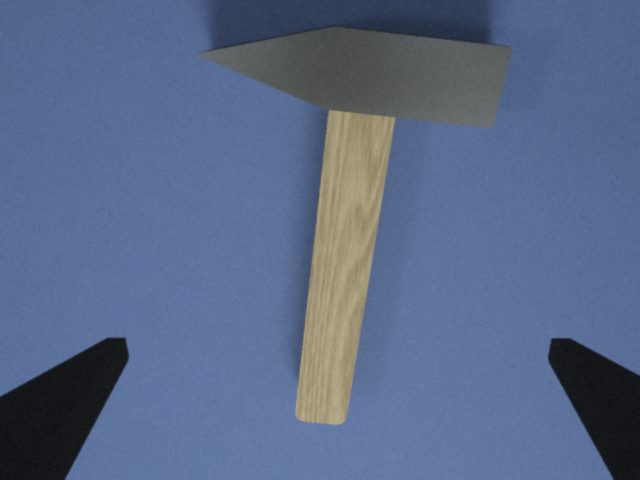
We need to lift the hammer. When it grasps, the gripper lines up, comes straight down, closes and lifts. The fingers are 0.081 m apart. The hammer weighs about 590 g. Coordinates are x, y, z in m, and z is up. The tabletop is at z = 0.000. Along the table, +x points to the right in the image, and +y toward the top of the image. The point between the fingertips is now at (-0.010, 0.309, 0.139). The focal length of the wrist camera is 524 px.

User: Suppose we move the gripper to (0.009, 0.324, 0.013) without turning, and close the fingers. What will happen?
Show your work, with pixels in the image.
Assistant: Open fingertips: (283, 130) and (486, 128)
Their height above the table: 0.013 m
Way in: clear.
The fingers overlap it by 0.008 m from their tips.
Width at the pads: 0.025 m
Once gripped, the pads press on it head-on.
Weight: about 590 g
Center of mass: (373, 91), 0.016 m horizontally from the middle of where it's gripped
The pads can hold that.
Answer: It's held firmly, and lifts cleanly.

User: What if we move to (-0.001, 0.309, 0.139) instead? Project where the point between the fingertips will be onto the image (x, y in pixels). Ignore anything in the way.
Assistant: (383, 348)

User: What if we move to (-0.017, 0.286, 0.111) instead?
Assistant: (309, 356)

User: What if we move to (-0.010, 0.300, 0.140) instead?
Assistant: (335, 385)

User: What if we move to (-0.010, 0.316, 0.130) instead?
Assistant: (336, 287)
